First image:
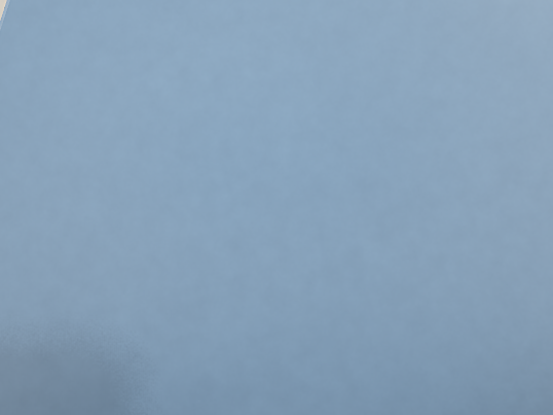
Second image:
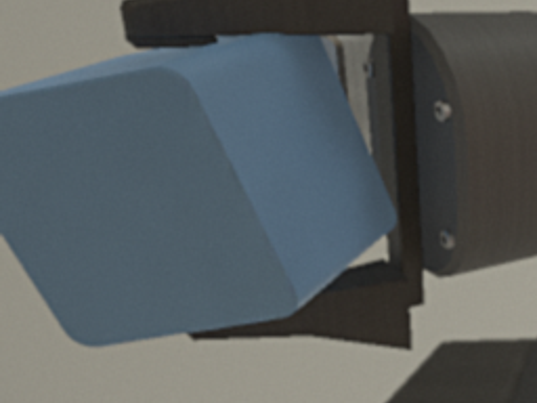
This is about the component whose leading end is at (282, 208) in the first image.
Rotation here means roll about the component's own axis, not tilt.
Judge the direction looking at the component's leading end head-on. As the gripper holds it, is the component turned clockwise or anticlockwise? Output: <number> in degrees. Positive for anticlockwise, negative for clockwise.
19.5

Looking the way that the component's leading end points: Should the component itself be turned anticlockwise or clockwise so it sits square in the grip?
Anticlockwise

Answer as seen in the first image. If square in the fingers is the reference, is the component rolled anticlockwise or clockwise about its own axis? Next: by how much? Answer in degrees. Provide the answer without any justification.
Clockwise, 19.5 degrees

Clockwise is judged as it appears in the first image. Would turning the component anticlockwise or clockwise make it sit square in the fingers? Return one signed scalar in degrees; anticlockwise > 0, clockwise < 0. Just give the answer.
19.5
